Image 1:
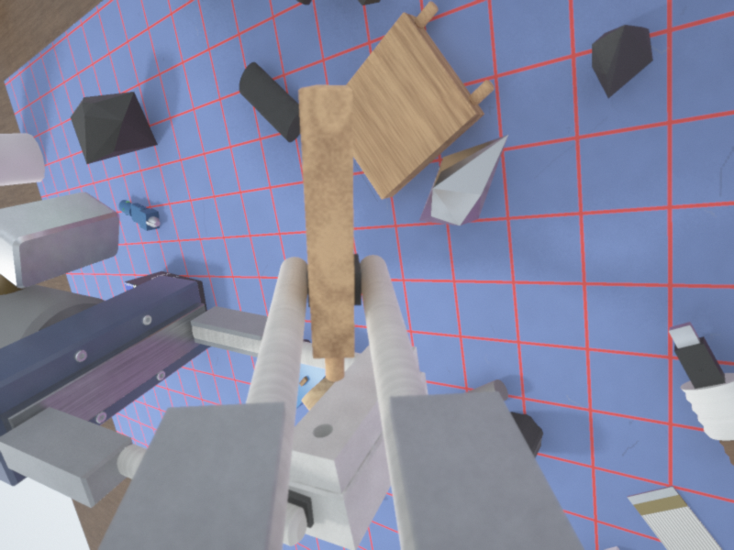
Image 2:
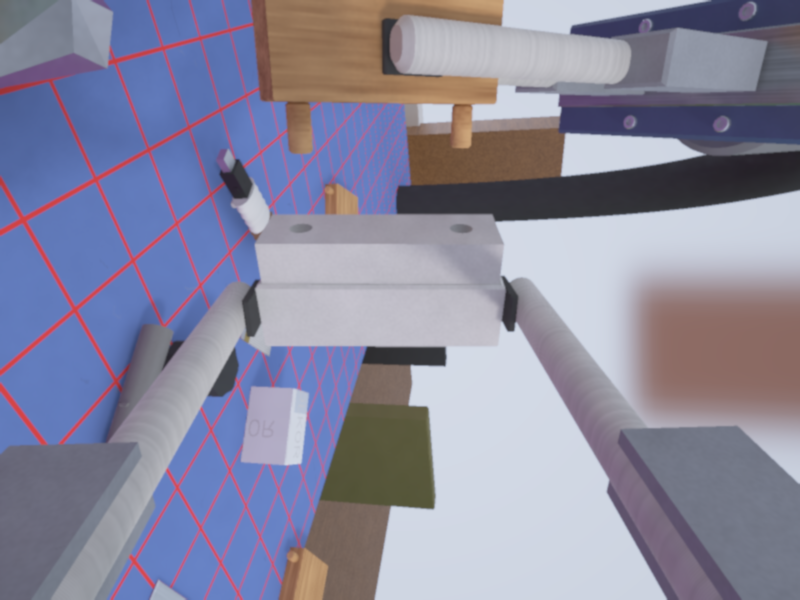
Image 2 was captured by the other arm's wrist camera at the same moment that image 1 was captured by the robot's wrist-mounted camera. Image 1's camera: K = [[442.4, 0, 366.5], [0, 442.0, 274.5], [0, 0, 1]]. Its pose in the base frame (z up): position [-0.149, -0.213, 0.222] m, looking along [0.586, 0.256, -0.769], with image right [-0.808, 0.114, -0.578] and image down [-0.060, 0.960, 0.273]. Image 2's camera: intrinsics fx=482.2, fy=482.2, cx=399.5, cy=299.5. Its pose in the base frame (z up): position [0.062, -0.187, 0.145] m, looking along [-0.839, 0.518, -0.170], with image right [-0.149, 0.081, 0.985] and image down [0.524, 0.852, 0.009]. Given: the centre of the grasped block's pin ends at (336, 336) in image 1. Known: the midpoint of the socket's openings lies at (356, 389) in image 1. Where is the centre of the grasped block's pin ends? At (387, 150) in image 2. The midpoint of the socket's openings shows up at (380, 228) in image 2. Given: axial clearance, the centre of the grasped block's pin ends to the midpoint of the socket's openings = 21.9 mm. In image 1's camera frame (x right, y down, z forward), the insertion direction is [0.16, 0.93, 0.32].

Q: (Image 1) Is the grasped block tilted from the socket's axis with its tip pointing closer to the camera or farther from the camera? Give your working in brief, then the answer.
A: If it were straight, the grasped block would be seen about 65° from end-on
It's seen about 58° from end-on
Its tail end leans 65 - 58 = 7° closer to the camera, so its tip points farther from the camera
Answer: farther
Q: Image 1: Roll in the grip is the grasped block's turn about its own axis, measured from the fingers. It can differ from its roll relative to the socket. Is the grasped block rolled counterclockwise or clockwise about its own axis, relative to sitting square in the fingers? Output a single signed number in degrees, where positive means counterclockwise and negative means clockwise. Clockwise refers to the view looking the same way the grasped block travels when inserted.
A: -2
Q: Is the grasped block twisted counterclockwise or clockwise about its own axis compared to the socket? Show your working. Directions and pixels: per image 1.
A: Across its tip, its midline runs from (328, 336) to (344, 335)
Matched to the socket, that would run from (329, 334) to (343, 337)
So it's rolled about 29° counterclockwise
Answer: counterclockwise
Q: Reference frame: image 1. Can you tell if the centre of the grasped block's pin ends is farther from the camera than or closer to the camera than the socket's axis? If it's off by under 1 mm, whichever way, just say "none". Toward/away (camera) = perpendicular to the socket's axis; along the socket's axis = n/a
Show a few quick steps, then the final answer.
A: Image 1: tip at (336, 336), socket at (356, 389)
Image 2: tip at (387, 150), socket at (380, 228)
Let g be the gap along the axis, d the offset away from image 1's camera, and s the offset to the right in image 1
s ≈ -3.1 mm
In image 1 it looks 18.2 mm out along the axis: 0.84 g + 0.54 d + 0.01 s = 18.2
In image 2 it looks 2.1 mm across the axis (right is positive): -0.85 d - 0.53 s = 2.1
Solving: g = 22.0 mm, d = -0.5 mm
Answer: none
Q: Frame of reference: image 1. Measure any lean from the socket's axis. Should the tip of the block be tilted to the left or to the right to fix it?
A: The tip should be tilted to the right.
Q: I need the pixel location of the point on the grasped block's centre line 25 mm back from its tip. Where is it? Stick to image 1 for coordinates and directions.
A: (334, 266)
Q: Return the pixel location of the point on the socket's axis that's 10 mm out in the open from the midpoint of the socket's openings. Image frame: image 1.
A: (351, 364)
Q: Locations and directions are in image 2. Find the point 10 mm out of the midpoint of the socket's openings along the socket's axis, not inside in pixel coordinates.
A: (380, 193)
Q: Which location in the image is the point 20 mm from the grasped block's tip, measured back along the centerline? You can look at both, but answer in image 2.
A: (387, 60)
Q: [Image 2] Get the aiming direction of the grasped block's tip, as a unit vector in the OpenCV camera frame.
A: [-0.01, 0.93, 0.36]
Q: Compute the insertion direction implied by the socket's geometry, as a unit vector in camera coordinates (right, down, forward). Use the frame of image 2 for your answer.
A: [0.00, 0.85, 0.53]
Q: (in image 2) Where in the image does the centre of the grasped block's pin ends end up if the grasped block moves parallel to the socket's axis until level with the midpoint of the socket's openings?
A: (388, 231)
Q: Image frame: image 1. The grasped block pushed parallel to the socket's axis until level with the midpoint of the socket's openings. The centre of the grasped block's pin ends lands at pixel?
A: (347, 392)
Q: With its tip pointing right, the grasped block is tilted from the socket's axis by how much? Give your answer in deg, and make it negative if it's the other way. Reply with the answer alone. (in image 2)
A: -1
